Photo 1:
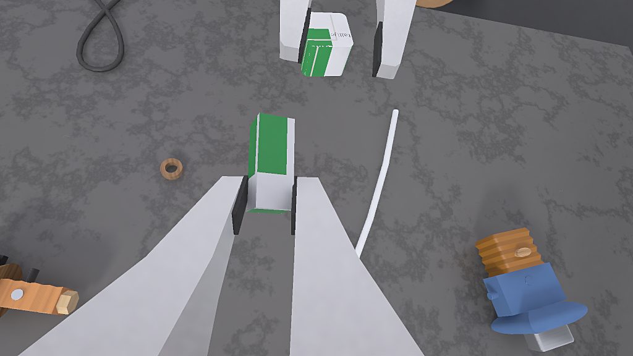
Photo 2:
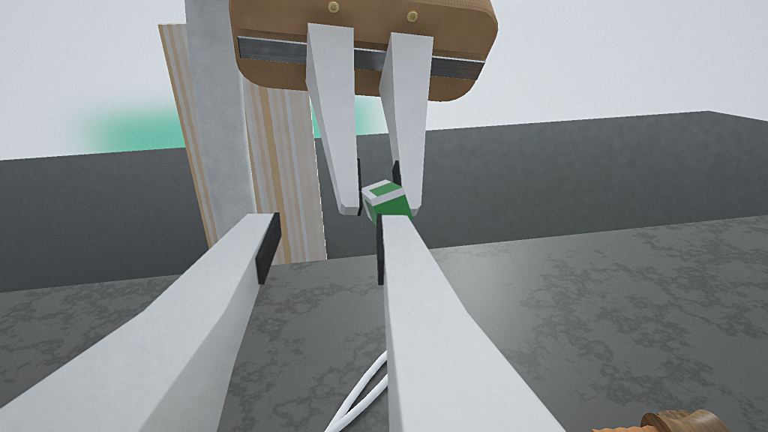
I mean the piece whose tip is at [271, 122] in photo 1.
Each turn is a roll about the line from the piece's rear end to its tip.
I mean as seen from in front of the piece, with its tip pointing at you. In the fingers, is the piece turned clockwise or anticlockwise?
Anticlockwise
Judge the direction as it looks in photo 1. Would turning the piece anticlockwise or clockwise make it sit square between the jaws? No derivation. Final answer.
Anticlockwise
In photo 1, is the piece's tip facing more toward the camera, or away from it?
Away
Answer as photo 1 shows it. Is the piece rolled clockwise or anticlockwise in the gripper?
Clockwise
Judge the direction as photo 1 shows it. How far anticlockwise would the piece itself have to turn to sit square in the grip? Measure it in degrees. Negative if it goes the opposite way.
22
